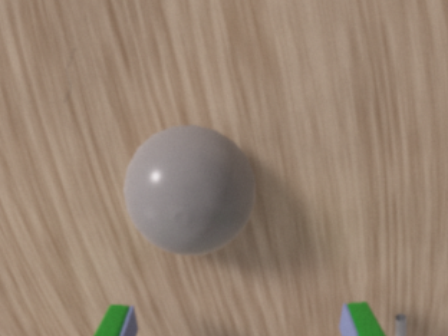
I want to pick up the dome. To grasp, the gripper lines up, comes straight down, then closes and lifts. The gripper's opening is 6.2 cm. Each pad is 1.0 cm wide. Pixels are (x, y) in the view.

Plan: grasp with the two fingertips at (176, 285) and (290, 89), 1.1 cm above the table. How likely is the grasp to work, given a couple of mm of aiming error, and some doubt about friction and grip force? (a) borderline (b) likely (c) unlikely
a
